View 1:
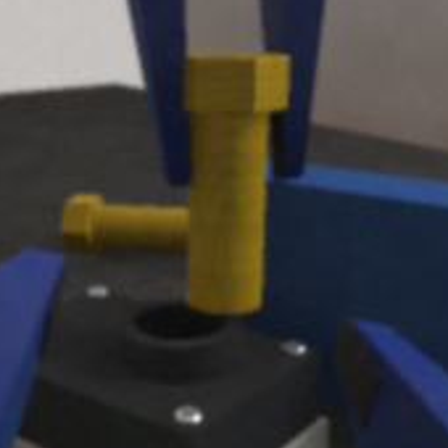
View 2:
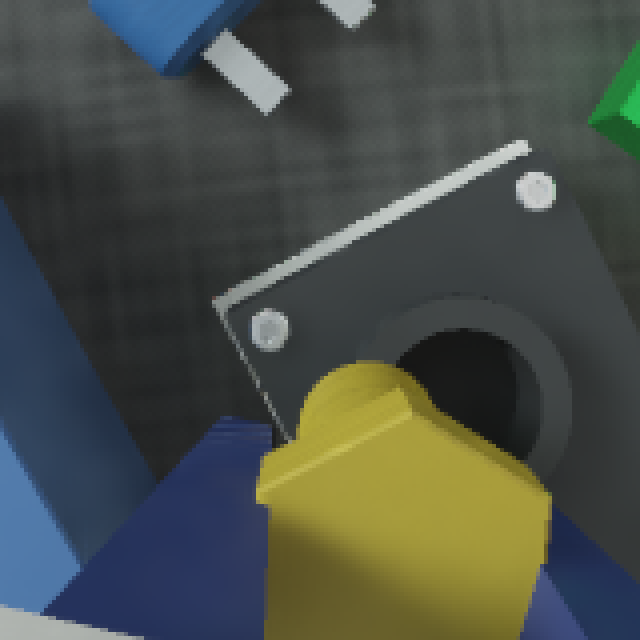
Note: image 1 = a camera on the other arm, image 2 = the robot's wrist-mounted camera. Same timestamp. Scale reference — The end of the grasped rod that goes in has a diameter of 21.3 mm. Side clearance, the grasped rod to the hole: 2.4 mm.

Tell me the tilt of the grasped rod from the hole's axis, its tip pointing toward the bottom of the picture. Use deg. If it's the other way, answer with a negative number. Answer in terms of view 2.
-1.2
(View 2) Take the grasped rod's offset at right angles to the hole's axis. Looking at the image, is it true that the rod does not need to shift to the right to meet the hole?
No
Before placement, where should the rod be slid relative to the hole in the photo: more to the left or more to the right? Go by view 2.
It should be slid more to the right.
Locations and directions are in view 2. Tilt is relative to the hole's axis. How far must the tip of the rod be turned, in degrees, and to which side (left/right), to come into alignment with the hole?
2.3 degrees, left
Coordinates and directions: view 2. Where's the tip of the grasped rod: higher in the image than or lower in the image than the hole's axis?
lower
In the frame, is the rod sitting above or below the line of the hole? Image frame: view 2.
Below
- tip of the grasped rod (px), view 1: (224, 301)
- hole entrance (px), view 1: (180, 321)
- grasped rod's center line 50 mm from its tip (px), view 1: (228, 129)
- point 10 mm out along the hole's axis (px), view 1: (179, 288)
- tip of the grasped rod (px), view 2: (368, 430)
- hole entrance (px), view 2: (462, 411)
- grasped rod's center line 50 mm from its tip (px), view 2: (388, 519)
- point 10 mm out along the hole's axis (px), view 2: (473, 422)
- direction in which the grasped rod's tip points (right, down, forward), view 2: [-0.01, -0.15, 0.99]
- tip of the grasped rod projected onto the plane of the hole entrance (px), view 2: (366, 427)
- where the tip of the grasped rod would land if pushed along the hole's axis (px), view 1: (224, 309)
